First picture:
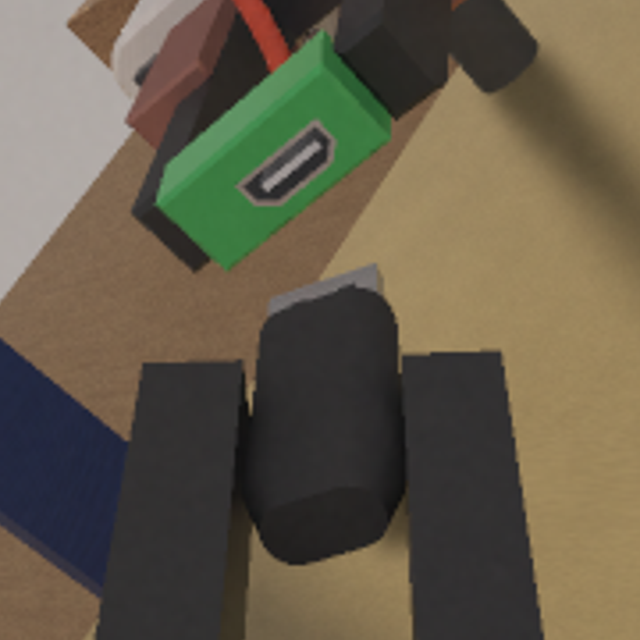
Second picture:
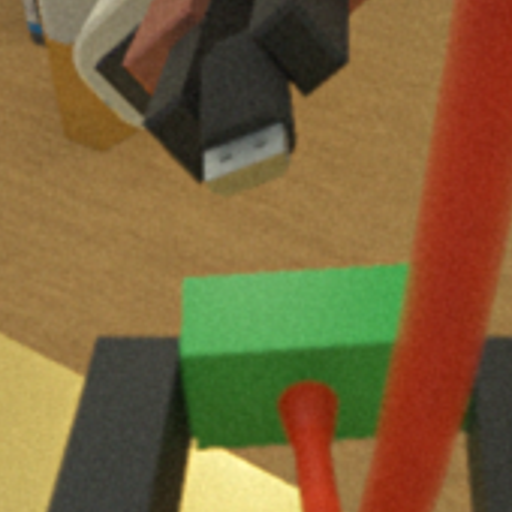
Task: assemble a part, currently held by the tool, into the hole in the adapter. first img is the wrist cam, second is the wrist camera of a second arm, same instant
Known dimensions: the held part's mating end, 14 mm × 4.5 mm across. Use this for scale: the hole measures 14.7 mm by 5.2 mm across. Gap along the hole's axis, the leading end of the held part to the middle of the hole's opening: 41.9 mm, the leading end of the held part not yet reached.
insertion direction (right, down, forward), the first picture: [-0.01, -0.54, 0.84]
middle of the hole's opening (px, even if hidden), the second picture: [300, 322]

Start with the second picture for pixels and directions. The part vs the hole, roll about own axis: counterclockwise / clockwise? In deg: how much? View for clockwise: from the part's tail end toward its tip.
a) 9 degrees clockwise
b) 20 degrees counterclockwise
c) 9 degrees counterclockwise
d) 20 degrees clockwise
d
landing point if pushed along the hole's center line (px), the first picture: [332, 159]

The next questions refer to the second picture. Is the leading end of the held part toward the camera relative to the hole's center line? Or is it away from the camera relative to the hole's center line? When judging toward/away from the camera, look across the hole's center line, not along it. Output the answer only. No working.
away

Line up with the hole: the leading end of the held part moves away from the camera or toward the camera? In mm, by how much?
toward, 3.0 mm
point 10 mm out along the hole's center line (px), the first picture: [288, 196]
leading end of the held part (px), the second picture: [249, 176]
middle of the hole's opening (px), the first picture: [290, 168]

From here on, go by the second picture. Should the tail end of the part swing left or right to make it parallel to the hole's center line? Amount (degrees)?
0 degrees

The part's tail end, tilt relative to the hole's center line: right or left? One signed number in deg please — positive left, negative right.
0
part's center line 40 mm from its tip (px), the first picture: [324, 493]
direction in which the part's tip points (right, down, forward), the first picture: [-0.01, -0.54, 0.84]
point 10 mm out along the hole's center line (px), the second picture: [295, 277]
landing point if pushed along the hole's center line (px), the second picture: [257, 342]
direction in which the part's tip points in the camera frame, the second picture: [0.11, 0.67, -0.74]

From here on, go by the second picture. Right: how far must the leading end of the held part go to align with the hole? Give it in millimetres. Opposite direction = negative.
5.8

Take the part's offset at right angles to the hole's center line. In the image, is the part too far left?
Yes
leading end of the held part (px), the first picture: [329, 294]

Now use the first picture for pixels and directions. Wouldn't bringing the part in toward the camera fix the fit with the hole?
No

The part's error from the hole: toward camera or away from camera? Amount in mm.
Toward camera, 2.0 mm.
